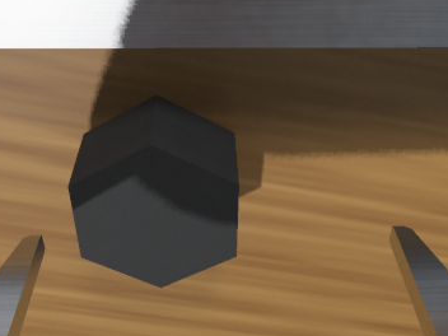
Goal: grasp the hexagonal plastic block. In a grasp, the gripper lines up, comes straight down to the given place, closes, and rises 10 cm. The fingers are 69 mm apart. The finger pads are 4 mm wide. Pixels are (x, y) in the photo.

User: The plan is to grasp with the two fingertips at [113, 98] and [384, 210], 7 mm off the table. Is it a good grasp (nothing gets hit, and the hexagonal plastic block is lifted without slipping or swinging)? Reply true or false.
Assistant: false
